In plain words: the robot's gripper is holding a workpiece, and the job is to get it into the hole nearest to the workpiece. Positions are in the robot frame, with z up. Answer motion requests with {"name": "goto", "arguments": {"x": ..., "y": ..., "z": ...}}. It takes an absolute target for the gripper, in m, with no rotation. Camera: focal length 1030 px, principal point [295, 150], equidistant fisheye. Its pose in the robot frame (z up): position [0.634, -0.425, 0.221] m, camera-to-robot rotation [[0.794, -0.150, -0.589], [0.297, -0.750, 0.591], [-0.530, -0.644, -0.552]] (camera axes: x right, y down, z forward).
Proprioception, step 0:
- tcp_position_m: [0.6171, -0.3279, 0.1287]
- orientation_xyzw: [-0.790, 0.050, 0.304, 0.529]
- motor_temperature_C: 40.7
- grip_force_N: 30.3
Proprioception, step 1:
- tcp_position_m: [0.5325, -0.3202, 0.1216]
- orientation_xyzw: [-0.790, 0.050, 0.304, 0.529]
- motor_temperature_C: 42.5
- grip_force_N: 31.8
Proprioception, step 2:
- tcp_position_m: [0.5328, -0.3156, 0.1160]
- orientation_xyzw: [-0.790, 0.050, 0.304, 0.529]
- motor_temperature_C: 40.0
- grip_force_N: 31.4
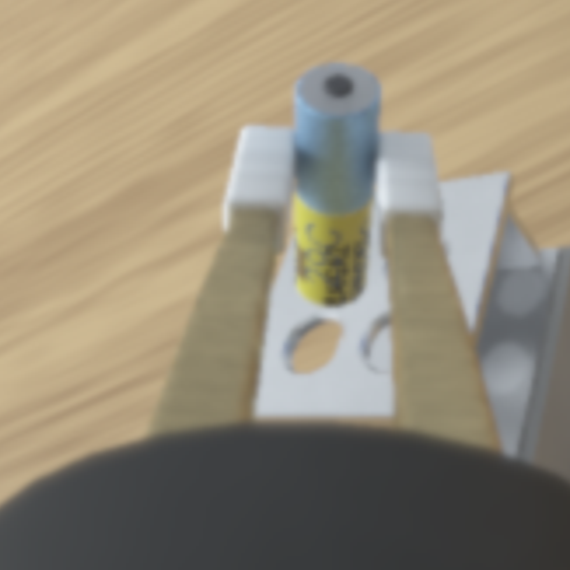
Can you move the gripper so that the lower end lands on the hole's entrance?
{"name": "goto", "arguments": {"x": 0.5328, "y": -0.3137, "z": 0.0910}}
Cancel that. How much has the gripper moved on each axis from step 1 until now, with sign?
[0.0003, 0.0046, -0.0056]
